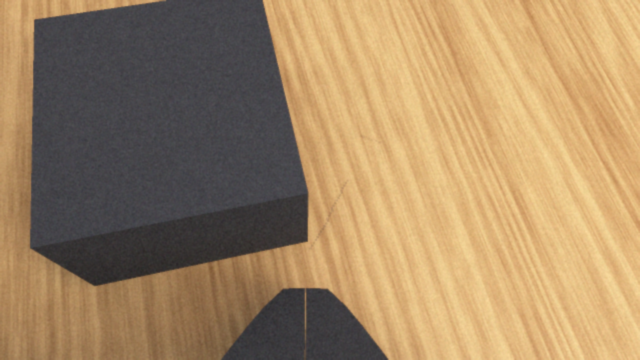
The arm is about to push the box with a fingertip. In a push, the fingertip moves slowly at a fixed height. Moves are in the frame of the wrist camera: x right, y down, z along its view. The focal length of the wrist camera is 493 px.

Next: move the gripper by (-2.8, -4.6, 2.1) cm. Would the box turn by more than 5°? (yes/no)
yes

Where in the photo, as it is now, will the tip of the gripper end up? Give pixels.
(214, 125)

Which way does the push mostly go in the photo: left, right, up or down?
up
